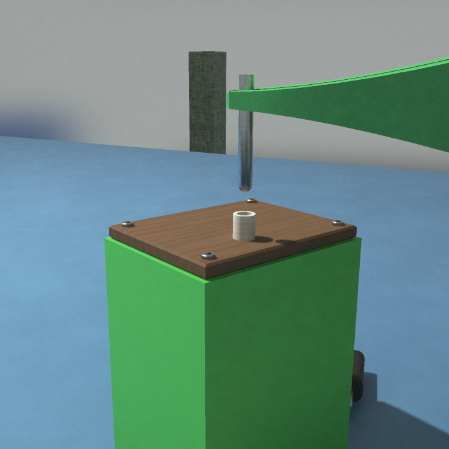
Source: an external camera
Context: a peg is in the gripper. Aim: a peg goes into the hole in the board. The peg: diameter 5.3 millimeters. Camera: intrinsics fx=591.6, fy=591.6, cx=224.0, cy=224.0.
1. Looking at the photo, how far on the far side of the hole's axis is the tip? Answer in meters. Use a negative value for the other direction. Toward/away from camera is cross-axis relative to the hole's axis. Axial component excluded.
0.000
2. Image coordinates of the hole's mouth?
[244, 213]
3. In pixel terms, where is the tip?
[244, 191]
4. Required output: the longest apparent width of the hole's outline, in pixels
16
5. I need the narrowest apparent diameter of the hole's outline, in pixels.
4
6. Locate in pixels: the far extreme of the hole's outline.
[244, 211]
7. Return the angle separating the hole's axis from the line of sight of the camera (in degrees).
75.8
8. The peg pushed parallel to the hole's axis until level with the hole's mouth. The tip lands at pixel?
[244, 213]
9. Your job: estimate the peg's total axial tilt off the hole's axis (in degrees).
0.1
